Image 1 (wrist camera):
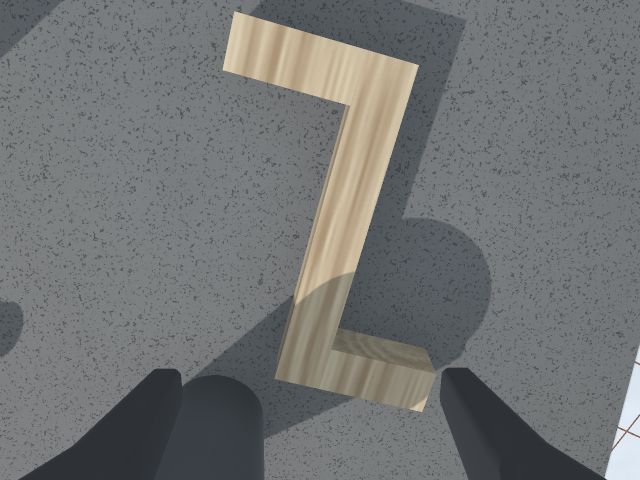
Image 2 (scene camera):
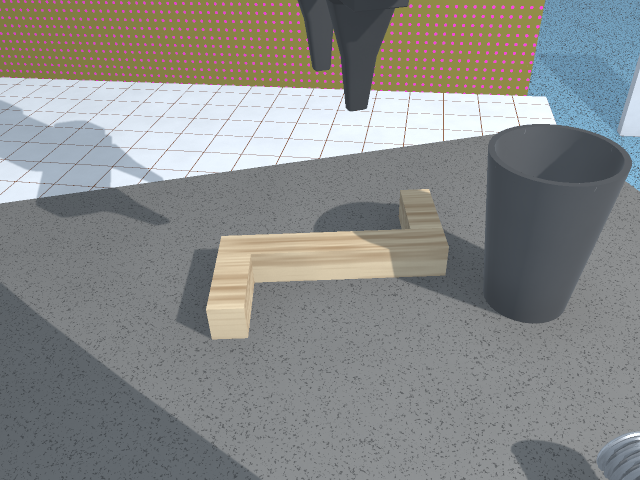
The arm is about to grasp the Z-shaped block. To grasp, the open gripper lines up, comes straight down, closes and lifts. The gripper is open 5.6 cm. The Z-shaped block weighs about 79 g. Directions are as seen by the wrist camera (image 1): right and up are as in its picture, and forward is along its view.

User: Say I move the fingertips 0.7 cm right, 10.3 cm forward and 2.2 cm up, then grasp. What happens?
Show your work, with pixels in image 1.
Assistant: Open fingertips: (267, 262) and (398, 262)
Their height above the table: 2.8 cm
Way in: clear.
Between the pads: nothing. They close 0.4 cm short of it.
Answer: The fingers miss it, and close on air.

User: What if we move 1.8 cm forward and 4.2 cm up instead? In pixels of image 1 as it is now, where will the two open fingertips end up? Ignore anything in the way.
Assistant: (202, 199) and (422, 199)

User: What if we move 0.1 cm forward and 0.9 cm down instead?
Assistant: (183, 425) and (439, 424)

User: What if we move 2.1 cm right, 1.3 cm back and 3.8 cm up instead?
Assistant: (274, 206) and (568, 207)

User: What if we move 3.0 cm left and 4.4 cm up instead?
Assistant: (42, 183) and (302, 184)
